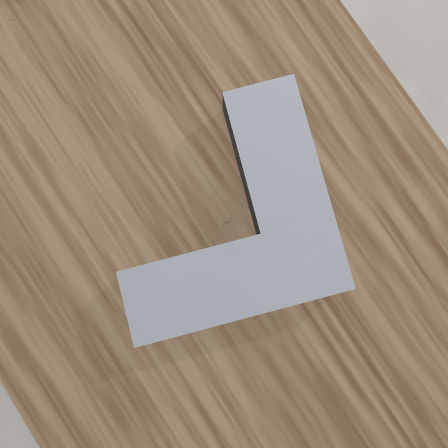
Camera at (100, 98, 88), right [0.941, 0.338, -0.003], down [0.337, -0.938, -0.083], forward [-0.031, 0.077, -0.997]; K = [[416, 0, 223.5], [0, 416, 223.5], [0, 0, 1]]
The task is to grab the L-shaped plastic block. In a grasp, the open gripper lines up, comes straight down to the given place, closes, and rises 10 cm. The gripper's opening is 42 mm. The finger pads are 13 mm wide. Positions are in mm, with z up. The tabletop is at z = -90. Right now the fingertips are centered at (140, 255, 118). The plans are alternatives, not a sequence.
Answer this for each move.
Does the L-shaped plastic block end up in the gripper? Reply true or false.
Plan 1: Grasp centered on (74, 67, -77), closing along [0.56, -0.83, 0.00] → true
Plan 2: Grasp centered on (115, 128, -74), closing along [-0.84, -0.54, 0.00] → true
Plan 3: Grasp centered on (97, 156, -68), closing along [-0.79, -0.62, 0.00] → false
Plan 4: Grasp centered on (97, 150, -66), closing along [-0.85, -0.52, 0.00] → false
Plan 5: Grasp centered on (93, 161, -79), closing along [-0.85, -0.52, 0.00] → true
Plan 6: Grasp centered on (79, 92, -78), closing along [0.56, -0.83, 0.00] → false
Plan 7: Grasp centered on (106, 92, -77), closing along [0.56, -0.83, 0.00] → true
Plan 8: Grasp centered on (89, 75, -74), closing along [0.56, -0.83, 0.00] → true
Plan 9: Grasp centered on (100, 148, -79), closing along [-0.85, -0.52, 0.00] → true
